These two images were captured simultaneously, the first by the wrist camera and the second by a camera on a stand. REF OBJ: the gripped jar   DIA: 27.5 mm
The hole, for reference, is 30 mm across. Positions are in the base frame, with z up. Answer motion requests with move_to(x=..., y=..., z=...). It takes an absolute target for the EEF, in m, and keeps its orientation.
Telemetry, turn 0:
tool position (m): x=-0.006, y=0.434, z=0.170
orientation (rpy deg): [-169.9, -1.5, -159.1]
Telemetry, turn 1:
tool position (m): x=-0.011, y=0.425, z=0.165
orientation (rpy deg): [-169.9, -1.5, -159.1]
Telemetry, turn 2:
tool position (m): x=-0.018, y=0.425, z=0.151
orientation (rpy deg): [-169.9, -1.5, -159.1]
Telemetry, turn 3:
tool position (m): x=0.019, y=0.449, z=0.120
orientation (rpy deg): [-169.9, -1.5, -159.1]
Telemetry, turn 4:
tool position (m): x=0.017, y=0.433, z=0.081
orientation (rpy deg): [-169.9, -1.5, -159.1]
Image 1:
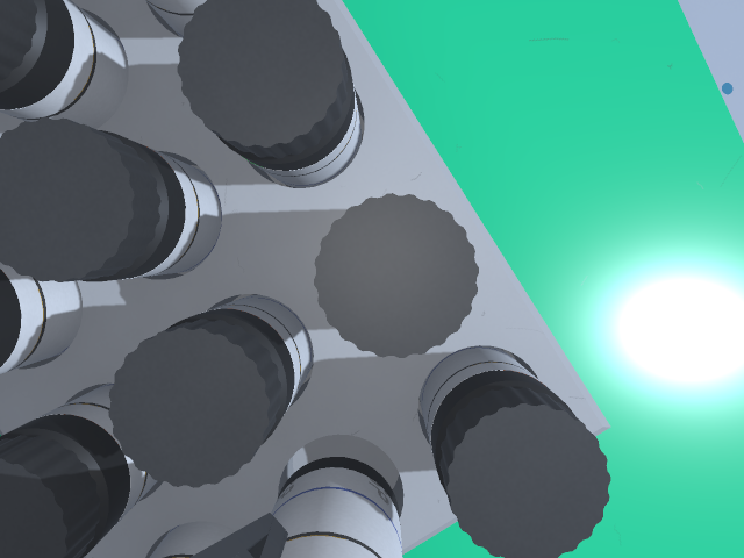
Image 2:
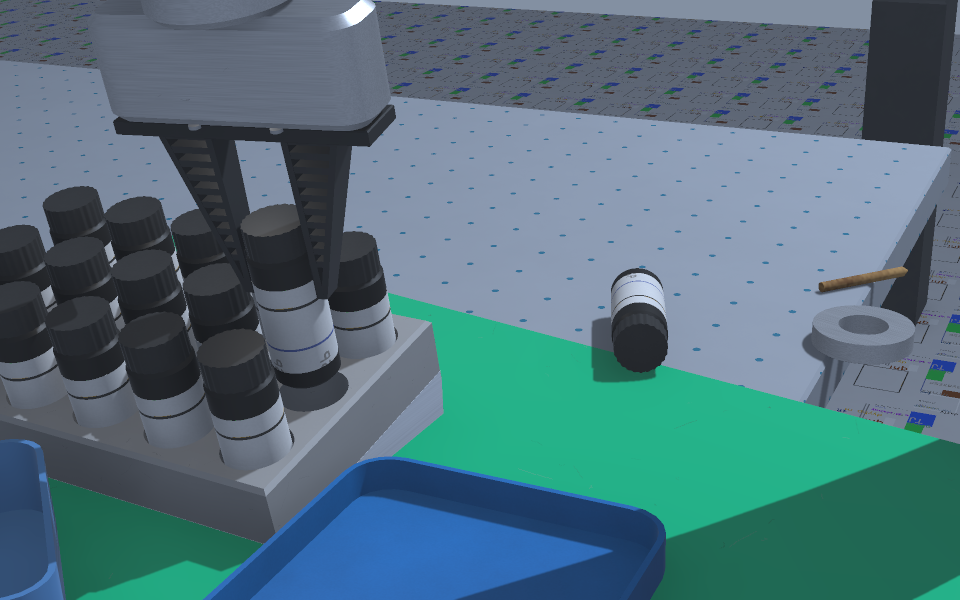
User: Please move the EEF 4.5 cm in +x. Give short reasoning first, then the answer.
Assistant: Now at x=0.017, y=0.433, z=0.081
Move by x=0.045, y=0.000, z=0.000
x: 0.017 + 0.045 = 0.062
y: 0.433 + 0.000 = 0.433
z: 0.081 + 0.000 = 0.081
Answer: move_to(x=0.062, y=0.433, z=0.081)
